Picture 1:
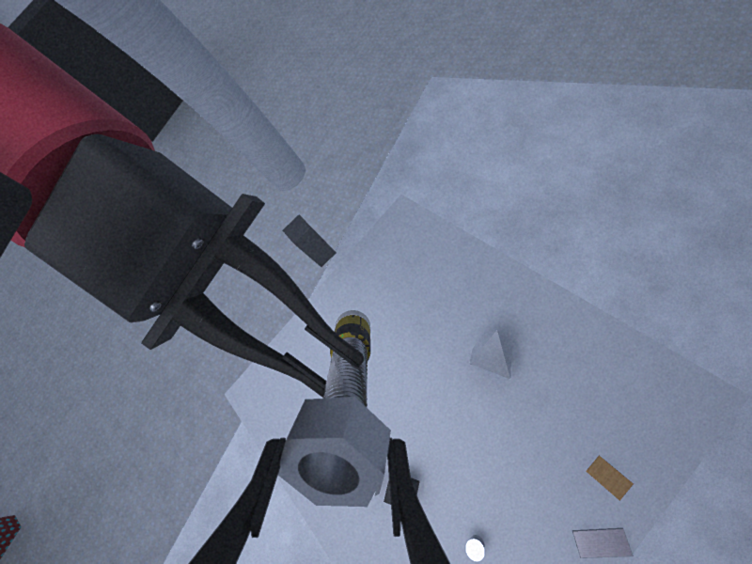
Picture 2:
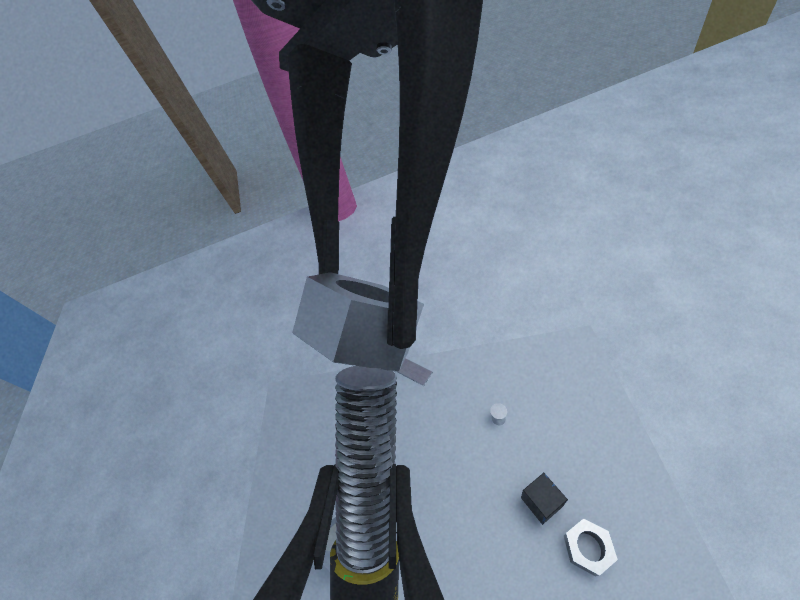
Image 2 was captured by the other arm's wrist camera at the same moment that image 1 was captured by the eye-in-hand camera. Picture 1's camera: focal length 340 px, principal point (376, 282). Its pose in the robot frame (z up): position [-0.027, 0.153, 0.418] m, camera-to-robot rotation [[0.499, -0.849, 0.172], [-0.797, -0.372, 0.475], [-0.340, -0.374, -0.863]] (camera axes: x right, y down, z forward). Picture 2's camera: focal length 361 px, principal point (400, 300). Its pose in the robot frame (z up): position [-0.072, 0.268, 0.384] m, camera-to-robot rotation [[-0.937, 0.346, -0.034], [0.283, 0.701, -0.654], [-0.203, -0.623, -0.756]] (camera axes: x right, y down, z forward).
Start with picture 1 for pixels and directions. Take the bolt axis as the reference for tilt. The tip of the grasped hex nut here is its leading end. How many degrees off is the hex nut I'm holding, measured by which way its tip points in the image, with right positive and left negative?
9°
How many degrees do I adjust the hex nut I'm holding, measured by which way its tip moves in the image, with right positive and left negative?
-9°
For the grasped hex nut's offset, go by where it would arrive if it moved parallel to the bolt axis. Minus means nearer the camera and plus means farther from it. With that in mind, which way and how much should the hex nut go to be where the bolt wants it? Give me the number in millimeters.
+4.4 mm
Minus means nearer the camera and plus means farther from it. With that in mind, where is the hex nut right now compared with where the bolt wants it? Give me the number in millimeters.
-4.4 mm
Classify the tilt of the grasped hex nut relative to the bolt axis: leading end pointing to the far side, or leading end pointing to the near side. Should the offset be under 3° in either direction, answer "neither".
near side
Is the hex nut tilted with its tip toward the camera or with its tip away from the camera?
It's tilted 13° with its tip toward the camera.
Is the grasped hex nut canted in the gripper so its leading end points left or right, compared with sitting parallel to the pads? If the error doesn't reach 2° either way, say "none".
right
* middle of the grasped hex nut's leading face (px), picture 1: (341, 430)
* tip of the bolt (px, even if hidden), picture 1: (342, 422)
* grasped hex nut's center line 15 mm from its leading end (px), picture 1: (330, 468)
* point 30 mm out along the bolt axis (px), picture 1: (335, 484)
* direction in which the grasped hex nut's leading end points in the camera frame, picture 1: [0.16, -0.43, 0.89]
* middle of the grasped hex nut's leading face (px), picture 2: (353, 344)
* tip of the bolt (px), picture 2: (366, 374)
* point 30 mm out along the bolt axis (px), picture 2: (367, 280)
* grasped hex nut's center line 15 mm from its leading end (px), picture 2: (367, 297)
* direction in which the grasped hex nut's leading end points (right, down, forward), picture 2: [-0.30, 0.94, 0.18]
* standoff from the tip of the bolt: 10.7 mm
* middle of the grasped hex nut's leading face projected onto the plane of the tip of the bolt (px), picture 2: (353, 377)
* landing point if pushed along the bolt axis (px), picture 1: (343, 412)
